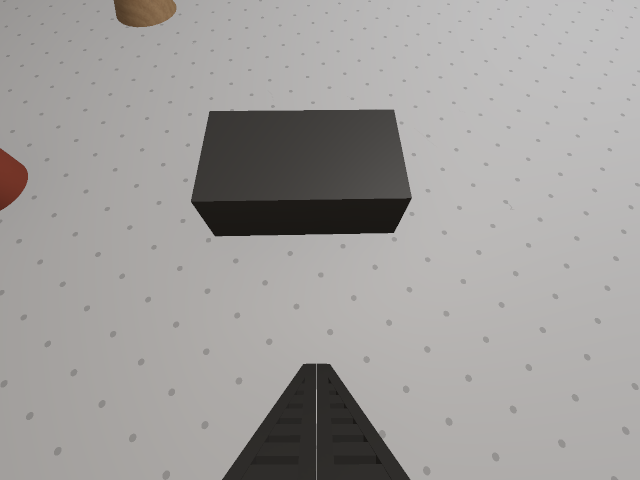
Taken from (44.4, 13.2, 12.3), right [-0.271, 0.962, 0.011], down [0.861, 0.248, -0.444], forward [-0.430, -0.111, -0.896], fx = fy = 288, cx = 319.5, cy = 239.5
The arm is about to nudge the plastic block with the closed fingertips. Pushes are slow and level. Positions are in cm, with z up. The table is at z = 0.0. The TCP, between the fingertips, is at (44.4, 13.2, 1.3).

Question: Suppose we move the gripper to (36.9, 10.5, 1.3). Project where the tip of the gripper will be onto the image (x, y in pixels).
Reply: (304, 191)

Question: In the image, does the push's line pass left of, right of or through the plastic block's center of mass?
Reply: Through it

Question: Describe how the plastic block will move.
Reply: It slides along with almost no turn.

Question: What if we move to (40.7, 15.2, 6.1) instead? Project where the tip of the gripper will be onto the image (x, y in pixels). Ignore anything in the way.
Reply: (439, 242)

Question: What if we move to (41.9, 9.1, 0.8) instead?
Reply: (236, 286)

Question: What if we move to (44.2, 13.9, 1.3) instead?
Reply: (336, 380)

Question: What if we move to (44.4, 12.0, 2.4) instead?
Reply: (280, 370)

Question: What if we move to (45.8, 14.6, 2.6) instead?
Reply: (352, 452)
